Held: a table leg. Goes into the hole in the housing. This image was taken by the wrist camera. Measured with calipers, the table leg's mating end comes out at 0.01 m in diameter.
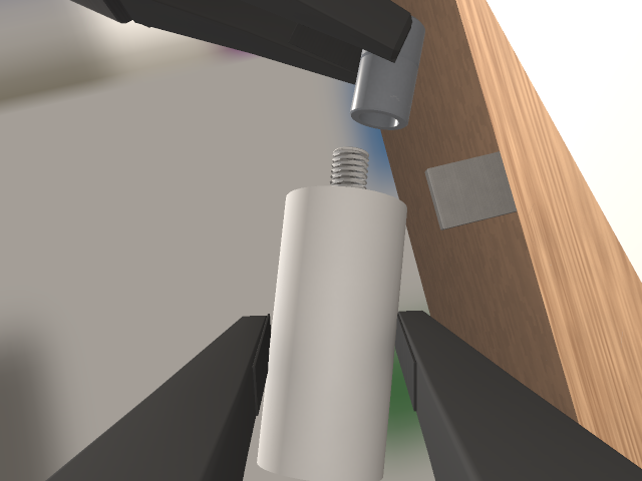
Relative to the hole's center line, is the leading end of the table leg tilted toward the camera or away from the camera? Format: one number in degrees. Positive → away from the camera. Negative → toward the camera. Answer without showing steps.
6
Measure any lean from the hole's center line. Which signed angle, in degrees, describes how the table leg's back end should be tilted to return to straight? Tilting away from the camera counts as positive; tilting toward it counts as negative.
+6°
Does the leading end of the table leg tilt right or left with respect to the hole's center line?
Left
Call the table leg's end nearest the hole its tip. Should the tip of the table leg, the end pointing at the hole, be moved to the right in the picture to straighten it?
Yes
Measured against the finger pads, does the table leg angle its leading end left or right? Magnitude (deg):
8 degrees right
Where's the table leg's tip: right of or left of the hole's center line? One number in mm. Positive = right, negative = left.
-5.5
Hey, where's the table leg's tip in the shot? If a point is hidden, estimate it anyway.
(351, 153)
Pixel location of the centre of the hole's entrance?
(378, 120)
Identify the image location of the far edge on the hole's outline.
(376, 126)
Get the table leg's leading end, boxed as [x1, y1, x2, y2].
[333, 146, 369, 159]
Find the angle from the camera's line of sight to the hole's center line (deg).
71
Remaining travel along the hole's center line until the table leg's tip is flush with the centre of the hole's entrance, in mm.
10.6 mm
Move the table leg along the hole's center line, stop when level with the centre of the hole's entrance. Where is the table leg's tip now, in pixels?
(358, 115)
